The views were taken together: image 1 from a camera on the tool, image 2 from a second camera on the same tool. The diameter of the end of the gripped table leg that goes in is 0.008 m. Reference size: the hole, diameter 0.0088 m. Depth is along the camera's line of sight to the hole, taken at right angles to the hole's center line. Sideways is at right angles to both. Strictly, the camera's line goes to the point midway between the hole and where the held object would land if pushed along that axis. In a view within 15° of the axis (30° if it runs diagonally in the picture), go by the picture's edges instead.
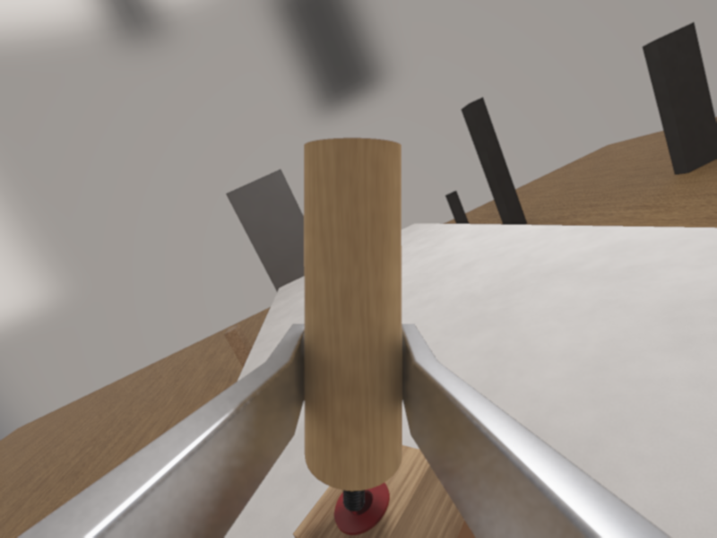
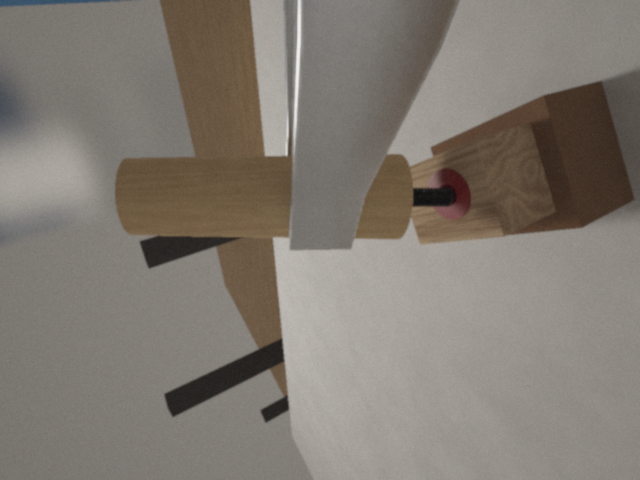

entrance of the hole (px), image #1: (361, 502)
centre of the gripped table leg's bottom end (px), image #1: (353, 502)
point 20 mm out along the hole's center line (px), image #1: (337, 458)
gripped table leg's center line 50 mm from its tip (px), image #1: (353, 375)
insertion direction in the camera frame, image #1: [0.41, 0.89, 0.19]
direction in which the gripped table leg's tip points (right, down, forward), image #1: [0.00, 0.98, 0.20]
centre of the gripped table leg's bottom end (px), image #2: (448, 197)
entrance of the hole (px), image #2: (447, 194)
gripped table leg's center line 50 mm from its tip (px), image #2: (327, 197)
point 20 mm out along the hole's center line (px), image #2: (410, 208)
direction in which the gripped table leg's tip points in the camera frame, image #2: [0.99, -0.01, 0.13]
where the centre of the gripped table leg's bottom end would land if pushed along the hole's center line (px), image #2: (451, 196)
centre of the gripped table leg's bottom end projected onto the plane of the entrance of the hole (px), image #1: (355, 506)
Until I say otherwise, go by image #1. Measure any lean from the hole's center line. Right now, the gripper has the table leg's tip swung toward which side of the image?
Left
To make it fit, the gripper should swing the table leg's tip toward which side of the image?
Right
